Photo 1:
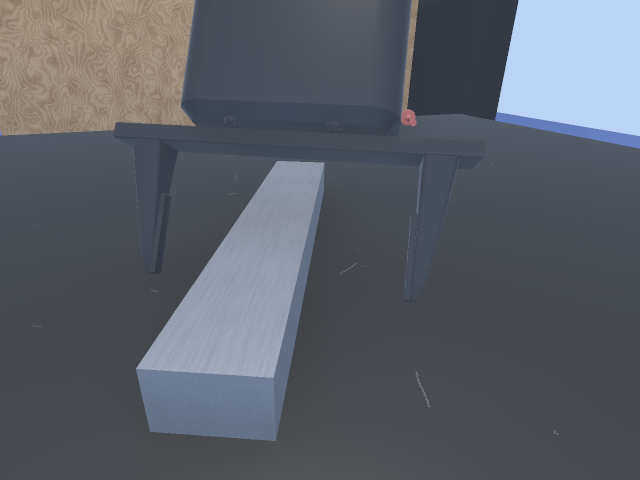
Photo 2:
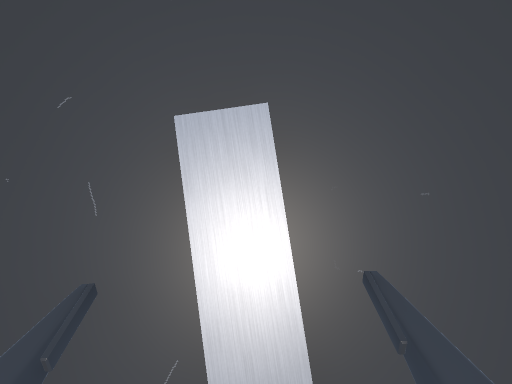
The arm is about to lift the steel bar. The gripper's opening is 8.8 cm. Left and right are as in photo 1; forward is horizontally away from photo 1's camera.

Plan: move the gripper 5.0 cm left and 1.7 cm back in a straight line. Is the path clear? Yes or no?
No
